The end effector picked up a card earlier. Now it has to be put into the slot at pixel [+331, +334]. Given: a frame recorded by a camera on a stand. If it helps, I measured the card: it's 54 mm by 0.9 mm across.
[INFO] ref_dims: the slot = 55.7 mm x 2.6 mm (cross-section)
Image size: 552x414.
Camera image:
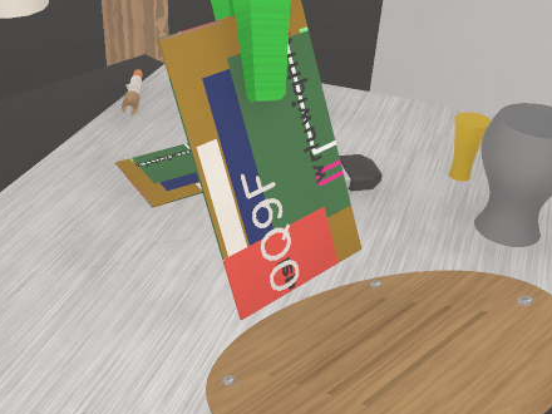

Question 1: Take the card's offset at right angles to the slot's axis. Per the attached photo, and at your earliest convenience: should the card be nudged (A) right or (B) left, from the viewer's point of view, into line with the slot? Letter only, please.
A
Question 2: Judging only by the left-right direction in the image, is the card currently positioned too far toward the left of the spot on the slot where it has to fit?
Yes
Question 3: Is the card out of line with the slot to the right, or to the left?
left
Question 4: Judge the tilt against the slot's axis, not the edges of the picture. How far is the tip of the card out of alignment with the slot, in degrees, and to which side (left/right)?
2 degrees, left
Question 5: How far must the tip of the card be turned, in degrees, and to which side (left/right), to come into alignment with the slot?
2 degrees, right
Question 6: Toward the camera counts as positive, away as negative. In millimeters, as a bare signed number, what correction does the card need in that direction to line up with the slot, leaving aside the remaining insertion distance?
-3
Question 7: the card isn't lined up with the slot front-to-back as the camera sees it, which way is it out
forward, toward the camera
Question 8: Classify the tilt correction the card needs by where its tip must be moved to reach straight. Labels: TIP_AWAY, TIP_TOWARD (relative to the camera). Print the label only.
TIP_TOWARD
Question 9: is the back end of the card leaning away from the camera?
no
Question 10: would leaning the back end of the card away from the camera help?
yes
